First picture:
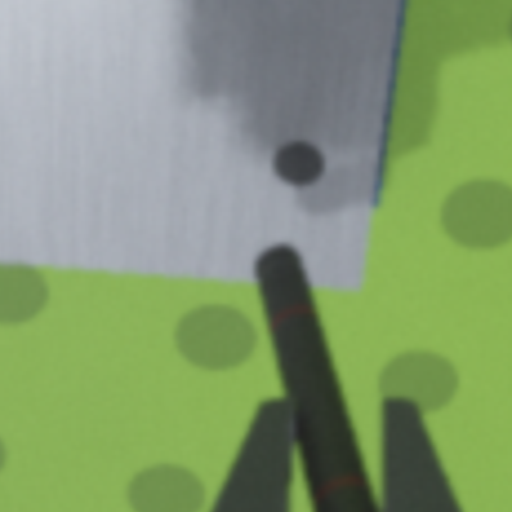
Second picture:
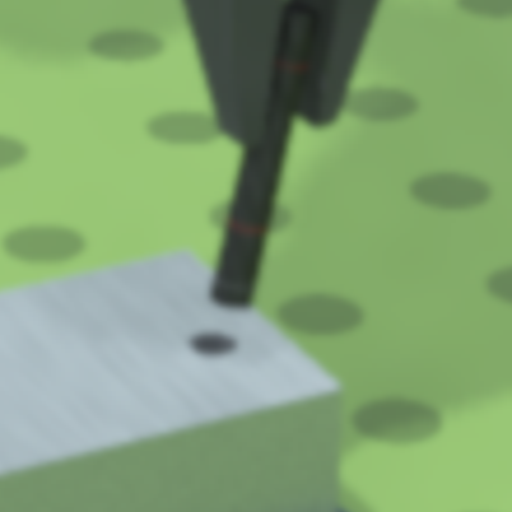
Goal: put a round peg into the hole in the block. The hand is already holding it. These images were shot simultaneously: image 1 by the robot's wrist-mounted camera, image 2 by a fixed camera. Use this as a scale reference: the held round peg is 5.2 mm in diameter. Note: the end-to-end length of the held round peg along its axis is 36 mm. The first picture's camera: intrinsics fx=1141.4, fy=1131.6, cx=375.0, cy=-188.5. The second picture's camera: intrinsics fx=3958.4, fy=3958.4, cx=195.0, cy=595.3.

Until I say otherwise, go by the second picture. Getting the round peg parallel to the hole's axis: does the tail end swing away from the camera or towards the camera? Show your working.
If it were straight, the round peg would be seen about 62° from end-on
It's seen about 71° from end-on
Its tail end leans 71 - 62 = 9° away from the camera, so its leading end points towards the camera
Final answer: Towards

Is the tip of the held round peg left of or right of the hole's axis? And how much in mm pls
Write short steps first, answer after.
Leading end at [230, 301], hole at [212, 344]
Gap along the axis ≈ 8.9 mm
Pushed straight in, it lands at [228, 369]
Its miss has a component of 16.5 px right
Scale that way ≈ 8.53 px/mm
Offset = 16.5 / 8.53 = 1.9 mm
Final answer: 1.9 mm right

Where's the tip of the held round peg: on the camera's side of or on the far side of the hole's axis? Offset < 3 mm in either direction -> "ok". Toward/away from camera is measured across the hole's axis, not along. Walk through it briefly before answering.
The second picture: leading end at [230, 301], hole at [212, 344]
The first picture: leading end at [278, 265], hole at [298, 164]
Let g be the gap along the axis, d the offset away from the second picture's camera, and s the offset to the right in the second picture
s ≈ 1.9 mm
In the second picture it looks 4.9 mm out along the axis: 0.88 g + 0.48 d = 4.9
In the first picture it looks 10.1 mm out along the axis: 0.57 g - 0.71 d + 0.42 s = 10.1
Solving: g = 8.8 mm, d = -6.0 mm
Final answer: Camera's side

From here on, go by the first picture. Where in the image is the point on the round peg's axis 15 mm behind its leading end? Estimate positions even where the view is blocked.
[307, 371]

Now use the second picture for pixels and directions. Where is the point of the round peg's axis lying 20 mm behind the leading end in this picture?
[267, 139]

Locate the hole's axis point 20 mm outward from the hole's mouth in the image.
[215, 191]

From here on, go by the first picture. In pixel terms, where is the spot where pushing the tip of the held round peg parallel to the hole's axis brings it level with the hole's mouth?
[283, 210]

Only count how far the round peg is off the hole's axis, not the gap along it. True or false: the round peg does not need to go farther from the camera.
True

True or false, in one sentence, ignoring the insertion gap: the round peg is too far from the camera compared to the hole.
True, it is too far from the camera.
